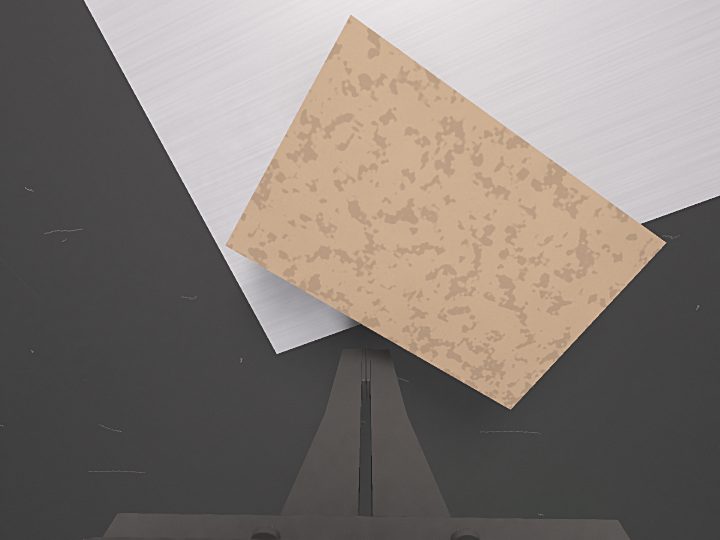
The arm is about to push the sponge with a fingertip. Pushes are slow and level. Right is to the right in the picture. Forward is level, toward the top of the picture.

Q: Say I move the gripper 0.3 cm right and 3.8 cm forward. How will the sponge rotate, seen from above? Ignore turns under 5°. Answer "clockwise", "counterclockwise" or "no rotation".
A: clockwise

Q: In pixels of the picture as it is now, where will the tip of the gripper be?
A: (375, 253)

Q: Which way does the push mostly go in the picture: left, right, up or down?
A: up

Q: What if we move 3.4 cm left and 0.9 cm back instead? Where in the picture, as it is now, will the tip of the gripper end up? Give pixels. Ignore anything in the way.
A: (271, 377)
